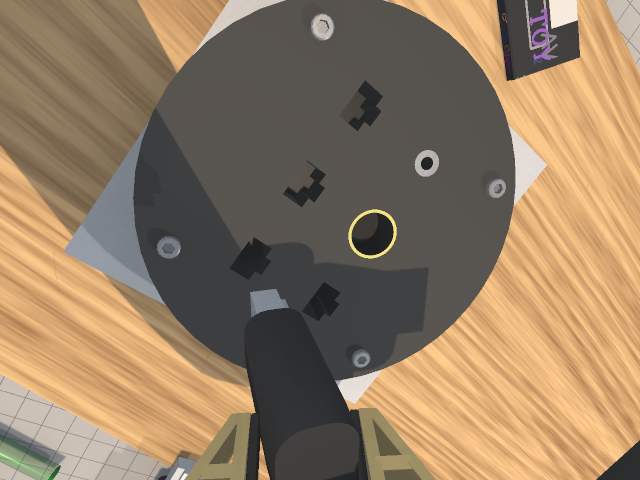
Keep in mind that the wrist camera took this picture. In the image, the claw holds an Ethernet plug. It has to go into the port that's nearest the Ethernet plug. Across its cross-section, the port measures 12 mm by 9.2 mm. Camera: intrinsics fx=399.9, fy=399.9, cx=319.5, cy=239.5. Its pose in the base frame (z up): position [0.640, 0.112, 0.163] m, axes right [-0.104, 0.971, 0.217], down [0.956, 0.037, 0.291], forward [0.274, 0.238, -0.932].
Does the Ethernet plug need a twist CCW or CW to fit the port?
It needs a 38° twist CW.
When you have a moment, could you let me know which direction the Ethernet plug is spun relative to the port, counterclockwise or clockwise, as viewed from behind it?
Counterclockwise
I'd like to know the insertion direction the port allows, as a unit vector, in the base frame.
[0.00, 0.00, -1.00]
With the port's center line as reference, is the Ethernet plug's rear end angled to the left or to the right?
Right
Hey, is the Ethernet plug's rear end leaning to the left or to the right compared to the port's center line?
Right
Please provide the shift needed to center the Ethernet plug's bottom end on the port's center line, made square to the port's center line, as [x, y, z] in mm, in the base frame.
[-6.9, -2.7, 0.0]
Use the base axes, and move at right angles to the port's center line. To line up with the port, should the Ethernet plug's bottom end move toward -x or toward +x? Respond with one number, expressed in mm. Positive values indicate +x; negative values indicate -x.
-6.9
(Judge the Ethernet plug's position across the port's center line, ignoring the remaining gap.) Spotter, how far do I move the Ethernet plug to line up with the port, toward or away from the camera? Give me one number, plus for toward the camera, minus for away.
+7.4 mm
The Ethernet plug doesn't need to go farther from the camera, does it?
No, it doesn't.
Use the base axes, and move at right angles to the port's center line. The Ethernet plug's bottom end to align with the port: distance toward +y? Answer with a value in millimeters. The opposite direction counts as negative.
-2.7
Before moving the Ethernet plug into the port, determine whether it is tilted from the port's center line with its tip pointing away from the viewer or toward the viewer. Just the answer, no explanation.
Toward
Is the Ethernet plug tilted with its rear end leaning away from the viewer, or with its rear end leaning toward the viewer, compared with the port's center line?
Away
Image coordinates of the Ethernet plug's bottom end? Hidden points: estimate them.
(263, 310)
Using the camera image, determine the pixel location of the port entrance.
(250, 258)
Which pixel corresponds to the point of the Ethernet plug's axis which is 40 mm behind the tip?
(304, 429)
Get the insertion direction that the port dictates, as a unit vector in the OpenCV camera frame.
[-0.22, -0.29, 0.93]
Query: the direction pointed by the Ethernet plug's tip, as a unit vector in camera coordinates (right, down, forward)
[-0.29, -0.35, 0.89]
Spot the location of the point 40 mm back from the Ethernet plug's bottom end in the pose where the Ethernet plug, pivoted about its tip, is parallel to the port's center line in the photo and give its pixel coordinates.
(285, 420)
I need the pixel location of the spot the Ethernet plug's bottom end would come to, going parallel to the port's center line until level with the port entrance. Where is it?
(258, 280)
